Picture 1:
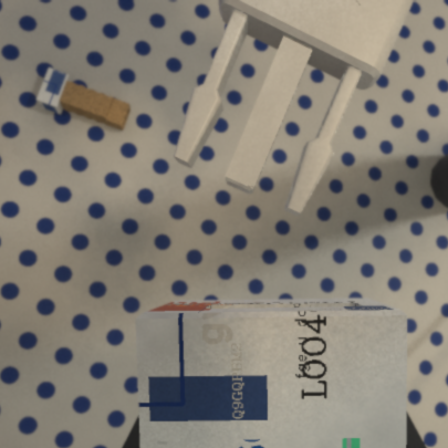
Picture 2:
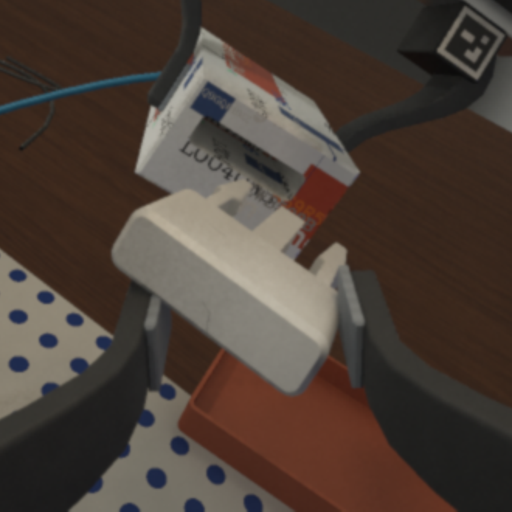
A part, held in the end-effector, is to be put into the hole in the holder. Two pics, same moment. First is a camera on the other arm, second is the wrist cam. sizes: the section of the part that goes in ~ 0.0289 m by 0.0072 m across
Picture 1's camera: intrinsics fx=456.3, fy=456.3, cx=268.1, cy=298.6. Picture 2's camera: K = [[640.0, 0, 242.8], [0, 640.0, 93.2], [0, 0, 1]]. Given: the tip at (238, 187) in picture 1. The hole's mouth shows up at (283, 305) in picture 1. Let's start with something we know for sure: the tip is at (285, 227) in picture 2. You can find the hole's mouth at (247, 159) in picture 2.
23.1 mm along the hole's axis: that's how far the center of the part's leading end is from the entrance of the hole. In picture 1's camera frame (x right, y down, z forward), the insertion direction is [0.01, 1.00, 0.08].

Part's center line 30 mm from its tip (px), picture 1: (300, 39)
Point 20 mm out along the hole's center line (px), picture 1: (282, 201)
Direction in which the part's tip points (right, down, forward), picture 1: [-0.40, 0.91, 0.08]
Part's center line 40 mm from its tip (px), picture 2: (229, 285)
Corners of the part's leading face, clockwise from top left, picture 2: (242, 178), (347, 250), (328, 278), (225, 206)
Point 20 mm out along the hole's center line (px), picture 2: (255, 194)
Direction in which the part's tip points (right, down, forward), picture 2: [0.27, -0.01, 0.96]
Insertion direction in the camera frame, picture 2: [-0.07, -0.26, 0.96]
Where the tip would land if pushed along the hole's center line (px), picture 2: (272, 183)
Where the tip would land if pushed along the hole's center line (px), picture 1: (240, 305)
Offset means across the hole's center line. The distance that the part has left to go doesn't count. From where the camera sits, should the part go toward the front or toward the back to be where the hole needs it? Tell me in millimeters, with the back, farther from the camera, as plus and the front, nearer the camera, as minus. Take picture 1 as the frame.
-2.0 mm
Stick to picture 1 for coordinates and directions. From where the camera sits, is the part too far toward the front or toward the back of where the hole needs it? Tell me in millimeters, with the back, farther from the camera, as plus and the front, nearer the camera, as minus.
+2.0 mm
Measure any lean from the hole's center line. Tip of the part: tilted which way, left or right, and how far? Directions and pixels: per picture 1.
24° to the left
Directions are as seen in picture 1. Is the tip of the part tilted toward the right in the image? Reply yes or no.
no
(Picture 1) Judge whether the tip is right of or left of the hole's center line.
Left
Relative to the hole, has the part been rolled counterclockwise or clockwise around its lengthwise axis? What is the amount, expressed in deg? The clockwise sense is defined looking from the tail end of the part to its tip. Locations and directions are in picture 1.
Counterclockwise, 4°
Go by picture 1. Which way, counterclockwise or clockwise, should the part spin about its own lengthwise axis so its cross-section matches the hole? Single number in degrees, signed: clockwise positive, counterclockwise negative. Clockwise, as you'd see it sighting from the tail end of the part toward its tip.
4
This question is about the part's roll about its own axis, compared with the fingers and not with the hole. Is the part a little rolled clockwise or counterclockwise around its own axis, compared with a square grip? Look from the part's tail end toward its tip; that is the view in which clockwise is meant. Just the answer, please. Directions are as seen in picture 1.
Clockwise
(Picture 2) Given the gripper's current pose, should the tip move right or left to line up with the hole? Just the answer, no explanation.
Left
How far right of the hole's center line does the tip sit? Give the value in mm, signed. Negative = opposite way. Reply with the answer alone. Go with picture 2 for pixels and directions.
4.3
